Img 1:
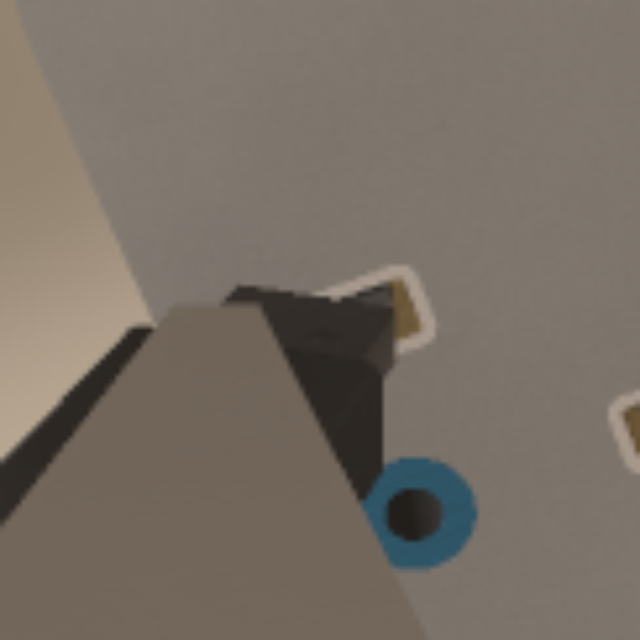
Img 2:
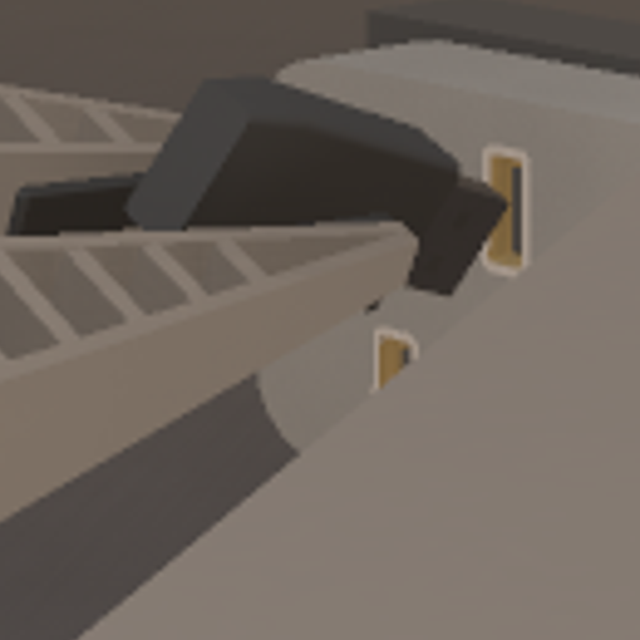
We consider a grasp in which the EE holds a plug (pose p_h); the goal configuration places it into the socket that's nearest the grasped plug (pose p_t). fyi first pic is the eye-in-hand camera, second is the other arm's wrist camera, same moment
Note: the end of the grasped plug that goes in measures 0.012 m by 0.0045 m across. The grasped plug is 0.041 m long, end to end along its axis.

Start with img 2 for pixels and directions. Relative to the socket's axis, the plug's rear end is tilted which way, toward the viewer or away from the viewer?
toward

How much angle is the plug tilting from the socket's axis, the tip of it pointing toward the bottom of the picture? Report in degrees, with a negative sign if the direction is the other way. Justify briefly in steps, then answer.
Tip at [469, 240]
30 mm back along its center line: [272, 186]
If it were straight, that would be at [246, 298]
The difference has a component of 101.8 px toward the top of the picture
At about 10.47 px/mm, that's 101.8 / 10.47 = 9.7 mm
Its rear end leans asin(9.7 / 30) = 19° that way, so its tip points toward the bottom of the picture
Final answer: +19

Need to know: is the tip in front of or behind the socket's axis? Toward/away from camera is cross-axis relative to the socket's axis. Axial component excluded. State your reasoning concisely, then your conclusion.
Img 2: tip at [469, 240], socket at [505, 211]
Img 1: tip at [316, 322], socket at [337, 331]
Let g be the gap along the axis, d the offset away from img 2's camera, and s the offset downward in img 2
s ≈ 2.0 mm
In img 2 it looks 4.4 mm out along the axis: 0.7 g + 0.71 d = 4.4
In img 1 it looks -1.4 mm across the axis (right is positive): 0.6 d + 0.8 s = -1.4
Solving: g = 11.4 mm, d = -5.0 mm
Final answer: in front

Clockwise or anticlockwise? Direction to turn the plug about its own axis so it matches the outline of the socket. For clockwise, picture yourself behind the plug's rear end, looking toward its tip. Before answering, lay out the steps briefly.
Across its tip, its midline runs from [438, 287] to [499, 192]
Matched to the socket, that would run from [453, 295] to [484, 184]
So it's rolled about 22° clockwise
Final answer: anticlockwise

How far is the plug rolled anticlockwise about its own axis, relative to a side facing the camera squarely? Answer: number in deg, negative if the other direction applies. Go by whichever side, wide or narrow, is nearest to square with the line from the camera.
-20
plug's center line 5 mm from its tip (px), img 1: [292, 353]
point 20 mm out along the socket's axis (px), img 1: [346, 438]
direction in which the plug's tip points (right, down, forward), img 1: [0.34, -0.36, 0.87]
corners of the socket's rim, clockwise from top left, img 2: [490, 153], [523, 160], [521, 270], [488, 262]
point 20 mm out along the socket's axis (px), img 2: [371, 245]
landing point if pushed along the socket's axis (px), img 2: [541, 220]
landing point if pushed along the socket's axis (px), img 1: [313, 270]

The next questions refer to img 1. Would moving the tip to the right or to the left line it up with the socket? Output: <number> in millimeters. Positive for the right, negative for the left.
+1.5

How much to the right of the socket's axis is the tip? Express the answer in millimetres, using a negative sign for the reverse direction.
-1.5

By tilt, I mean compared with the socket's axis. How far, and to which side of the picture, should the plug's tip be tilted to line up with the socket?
21° to the left
